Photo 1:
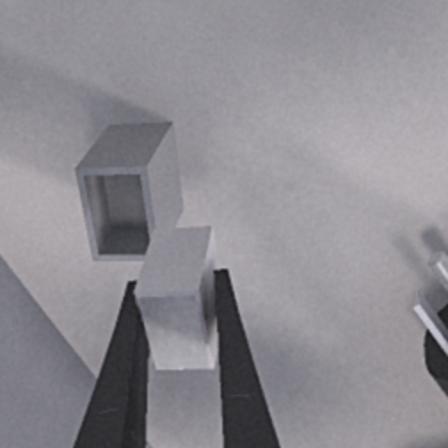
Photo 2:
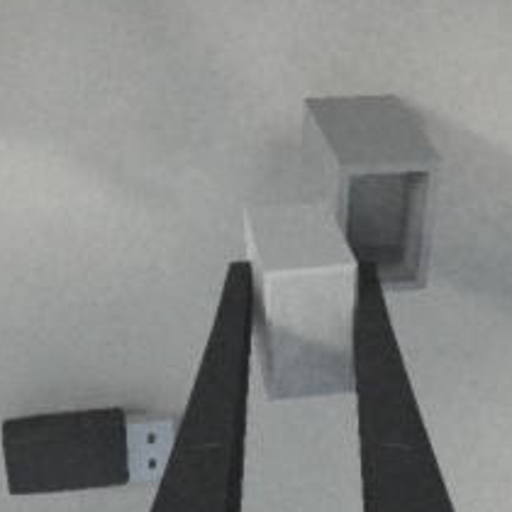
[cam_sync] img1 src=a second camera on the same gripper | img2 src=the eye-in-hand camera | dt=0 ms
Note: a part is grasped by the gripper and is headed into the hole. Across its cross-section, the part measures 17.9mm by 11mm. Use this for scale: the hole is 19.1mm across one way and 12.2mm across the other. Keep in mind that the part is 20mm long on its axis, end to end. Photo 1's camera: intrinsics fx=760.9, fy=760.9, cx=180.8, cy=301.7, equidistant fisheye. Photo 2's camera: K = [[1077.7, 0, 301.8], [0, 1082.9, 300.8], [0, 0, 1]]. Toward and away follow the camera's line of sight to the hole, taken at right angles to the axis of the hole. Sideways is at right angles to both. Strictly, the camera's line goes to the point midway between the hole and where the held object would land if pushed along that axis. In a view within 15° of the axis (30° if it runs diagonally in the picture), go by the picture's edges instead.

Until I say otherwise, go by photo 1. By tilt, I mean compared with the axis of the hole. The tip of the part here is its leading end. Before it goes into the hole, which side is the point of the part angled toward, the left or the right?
It's angled toward the left.
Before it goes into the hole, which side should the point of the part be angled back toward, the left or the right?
It should be angled back toward the right.
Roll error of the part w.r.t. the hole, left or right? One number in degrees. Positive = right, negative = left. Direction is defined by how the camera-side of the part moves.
-2
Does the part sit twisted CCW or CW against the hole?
It sits twisted 2° CCW.
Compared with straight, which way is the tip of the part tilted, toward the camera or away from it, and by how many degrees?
Toward the camera, 4°
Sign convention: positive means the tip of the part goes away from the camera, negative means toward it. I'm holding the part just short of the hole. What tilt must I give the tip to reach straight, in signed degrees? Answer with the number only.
4
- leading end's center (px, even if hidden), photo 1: (191, 264)
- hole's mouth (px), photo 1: (118, 215)
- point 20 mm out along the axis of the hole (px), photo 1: (89, 265)
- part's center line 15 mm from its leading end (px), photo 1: (179, 315)
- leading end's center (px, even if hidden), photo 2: (286, 264)
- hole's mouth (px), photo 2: (384, 230)
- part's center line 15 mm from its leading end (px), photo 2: (305, 316)
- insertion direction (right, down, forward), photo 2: [-0.20, -0.54, 0.82]
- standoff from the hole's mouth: 13.5 mm
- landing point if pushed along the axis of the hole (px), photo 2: (268, 216)
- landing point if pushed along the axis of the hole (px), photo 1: (203, 230)
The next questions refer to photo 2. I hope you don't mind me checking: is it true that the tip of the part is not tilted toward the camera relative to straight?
Yes
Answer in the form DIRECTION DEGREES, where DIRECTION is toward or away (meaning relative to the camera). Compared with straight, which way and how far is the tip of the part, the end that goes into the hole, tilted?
away 6
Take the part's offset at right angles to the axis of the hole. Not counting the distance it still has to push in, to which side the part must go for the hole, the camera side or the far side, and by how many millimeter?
To the far side, 10.7 mm.
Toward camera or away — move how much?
10.7 mm away from the camera.
